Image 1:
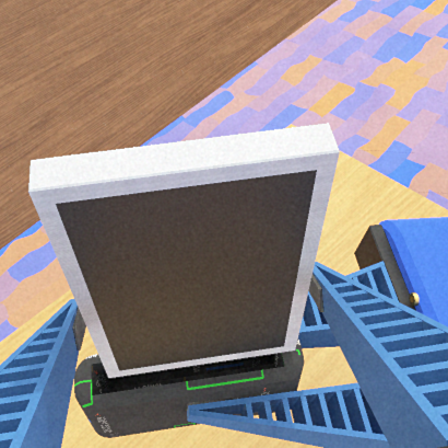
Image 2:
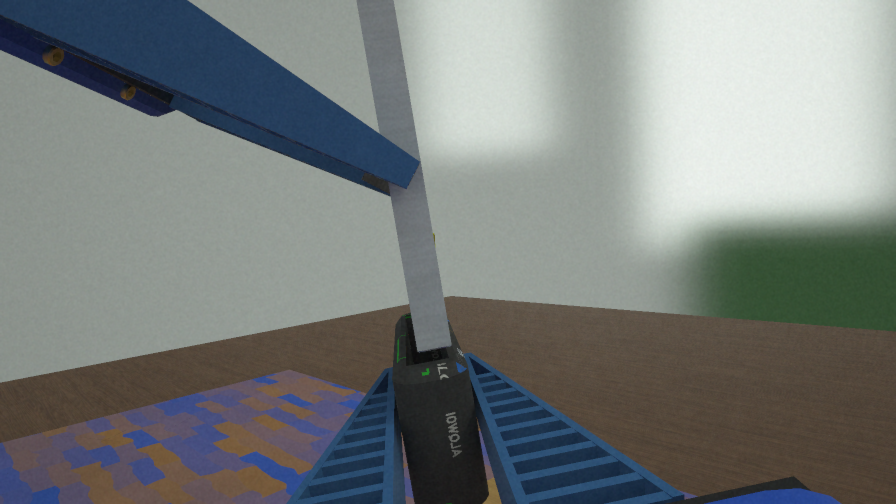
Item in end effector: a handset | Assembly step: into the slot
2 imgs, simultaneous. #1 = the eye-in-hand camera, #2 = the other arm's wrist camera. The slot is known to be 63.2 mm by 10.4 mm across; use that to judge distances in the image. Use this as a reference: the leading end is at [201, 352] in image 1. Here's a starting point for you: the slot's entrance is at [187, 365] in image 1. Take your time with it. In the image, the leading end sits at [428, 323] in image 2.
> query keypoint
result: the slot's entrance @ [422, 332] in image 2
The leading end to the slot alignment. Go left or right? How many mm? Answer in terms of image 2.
2.1 mm left

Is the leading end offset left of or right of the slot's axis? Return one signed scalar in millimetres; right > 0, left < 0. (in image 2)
2.1

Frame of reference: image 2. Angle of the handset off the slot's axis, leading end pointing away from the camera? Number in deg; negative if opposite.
0

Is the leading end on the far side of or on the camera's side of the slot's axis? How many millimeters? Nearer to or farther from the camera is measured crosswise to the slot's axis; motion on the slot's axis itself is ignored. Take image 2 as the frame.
5.0 mm to the camera's side

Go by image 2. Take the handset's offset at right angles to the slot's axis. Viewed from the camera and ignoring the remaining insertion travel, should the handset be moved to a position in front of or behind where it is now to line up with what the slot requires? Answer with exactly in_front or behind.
behind

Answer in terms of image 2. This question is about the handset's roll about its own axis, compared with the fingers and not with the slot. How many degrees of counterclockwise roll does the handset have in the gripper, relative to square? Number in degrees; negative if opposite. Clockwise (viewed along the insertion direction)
0

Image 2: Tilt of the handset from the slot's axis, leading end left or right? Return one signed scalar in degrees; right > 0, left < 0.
0

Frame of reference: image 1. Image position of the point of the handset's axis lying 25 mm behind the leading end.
[198, 318]

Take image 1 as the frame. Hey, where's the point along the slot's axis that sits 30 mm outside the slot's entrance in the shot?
[182, 326]

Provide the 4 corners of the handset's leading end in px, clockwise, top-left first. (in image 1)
[108, 354], [289, 327], [295, 350], [108, 378]

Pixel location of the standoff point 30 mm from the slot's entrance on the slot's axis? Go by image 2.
[405, 233]

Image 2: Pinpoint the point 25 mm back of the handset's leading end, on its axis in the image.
[413, 237]

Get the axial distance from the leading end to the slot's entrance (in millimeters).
3.6

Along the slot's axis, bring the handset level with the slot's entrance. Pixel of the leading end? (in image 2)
[430, 335]

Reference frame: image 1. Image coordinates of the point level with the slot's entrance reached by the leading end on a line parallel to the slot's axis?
[201, 356]
